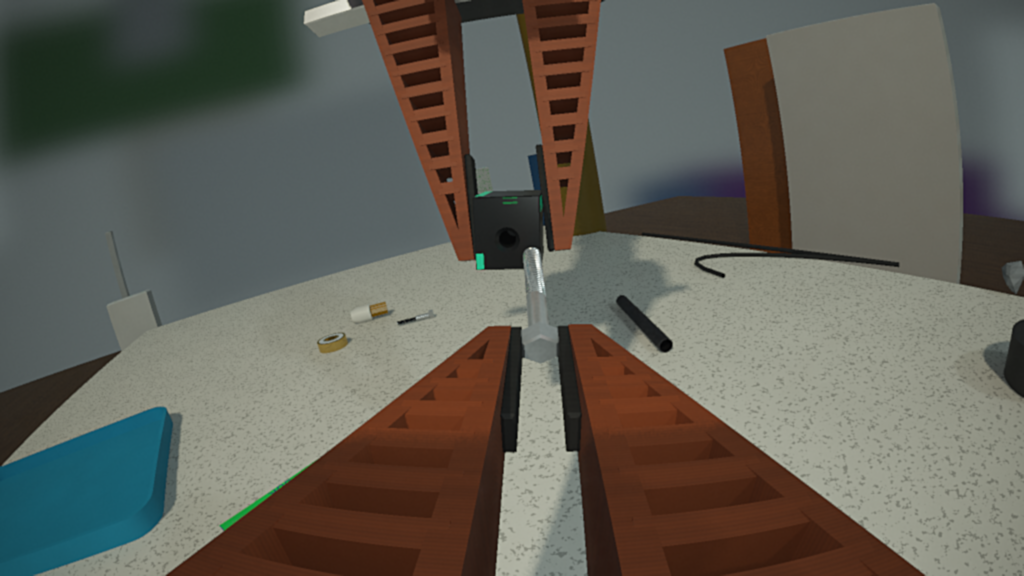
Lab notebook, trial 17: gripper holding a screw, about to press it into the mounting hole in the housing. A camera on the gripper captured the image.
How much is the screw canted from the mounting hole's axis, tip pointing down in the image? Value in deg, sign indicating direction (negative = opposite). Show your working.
Tip at (532, 254)
30 mm back along its center line: (540, 350)
If it were straight, that would be at (521, 293)
The difference has a component of 61.0 px down in the image
At about 5.67 px/mm, that's 61.0 / 5.67 = 10.8 mm
Its tail end leans asin(10.8 / 30) = 21° that way, so its tip points up in the image
Answer: -21

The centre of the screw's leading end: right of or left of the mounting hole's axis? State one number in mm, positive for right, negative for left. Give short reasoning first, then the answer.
Tip at (532, 254), mounting hole at (507, 239)
Gap along the axis ≈ 6.6 mm
Pushed straight in, it lands at (533, 249)
Its miss has a component of 26.7 px right
Scale that way ≈ 4.21 px/mm
Offset = 26.7 / 4.21 = 6.3 mm
Answer: +6.3

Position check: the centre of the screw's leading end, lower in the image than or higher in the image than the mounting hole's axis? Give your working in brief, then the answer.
Tip at (532, 254), mounting hole at (507, 239)
Gap along the axis ≈ 6.6 mm
Pushed straight in, it lands at (533, 249)
Its miss has a component of 8.5 px down in the image
Scale that way ≈ 4.15 px/mm
Offset = 8.5 / 4.15 = 2.0 mm
Answer: lower

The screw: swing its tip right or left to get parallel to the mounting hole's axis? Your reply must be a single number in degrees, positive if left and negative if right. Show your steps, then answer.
Tip at (532, 254)
30 mm back along its center line: (540, 350)
If it were straight, that would be at (521, 293)
The difference has a component of 19.4 px right
At about 6.04 px/mm, that's 19.4 / 6.04 = 3.2 mm
Its tail end leans asin(3.2 / 30) = 6° that way, so its tip points left
Answer: -6
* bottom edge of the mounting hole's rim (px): (507, 248)
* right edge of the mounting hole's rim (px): (515, 240)
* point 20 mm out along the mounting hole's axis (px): (495, 257)
